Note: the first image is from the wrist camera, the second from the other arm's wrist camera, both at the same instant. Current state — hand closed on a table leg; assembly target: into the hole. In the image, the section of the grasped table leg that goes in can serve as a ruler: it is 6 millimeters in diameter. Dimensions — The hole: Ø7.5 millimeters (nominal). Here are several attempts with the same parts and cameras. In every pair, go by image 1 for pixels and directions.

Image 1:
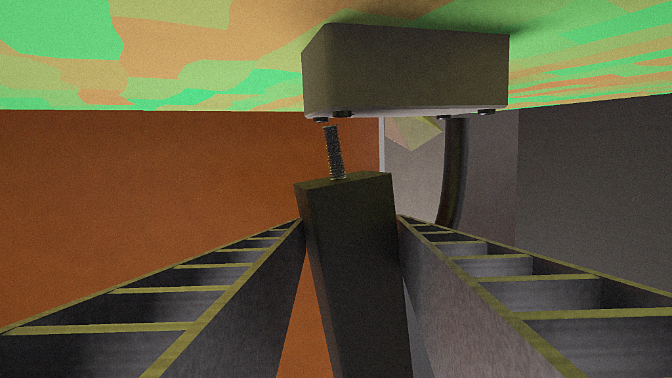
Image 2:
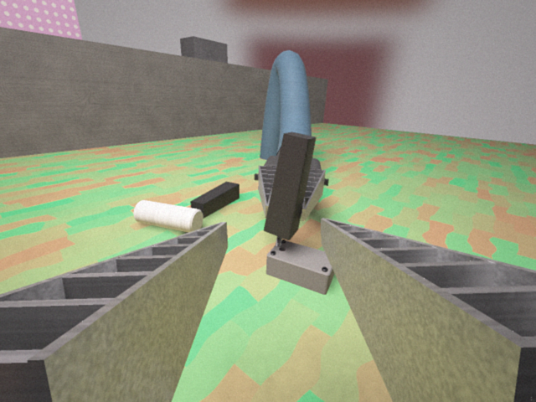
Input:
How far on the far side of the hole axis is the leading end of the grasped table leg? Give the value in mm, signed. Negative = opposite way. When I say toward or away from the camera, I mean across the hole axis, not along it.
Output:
-1.4

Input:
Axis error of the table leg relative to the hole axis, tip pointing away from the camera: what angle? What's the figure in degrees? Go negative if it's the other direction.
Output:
1

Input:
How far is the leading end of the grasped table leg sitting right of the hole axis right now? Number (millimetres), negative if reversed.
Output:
-4.9

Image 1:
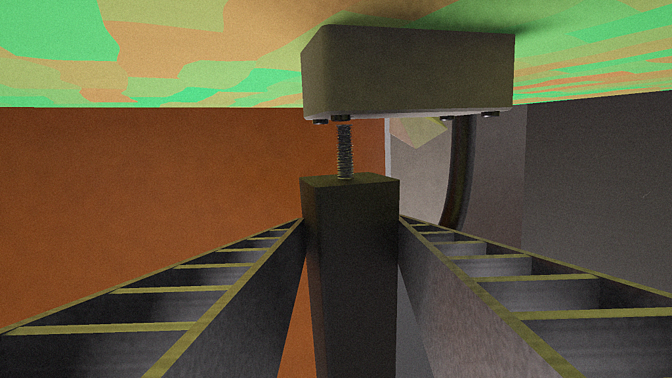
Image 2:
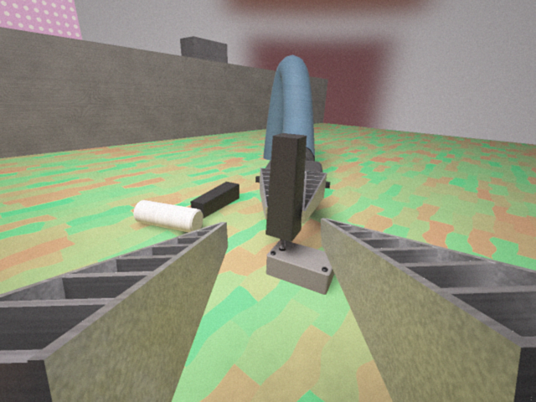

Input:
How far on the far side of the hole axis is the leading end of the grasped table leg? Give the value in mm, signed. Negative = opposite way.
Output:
0.0

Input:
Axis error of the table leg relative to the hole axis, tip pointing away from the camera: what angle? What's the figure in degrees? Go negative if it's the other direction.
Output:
0

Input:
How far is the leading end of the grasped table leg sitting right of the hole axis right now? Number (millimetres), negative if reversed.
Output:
0.0
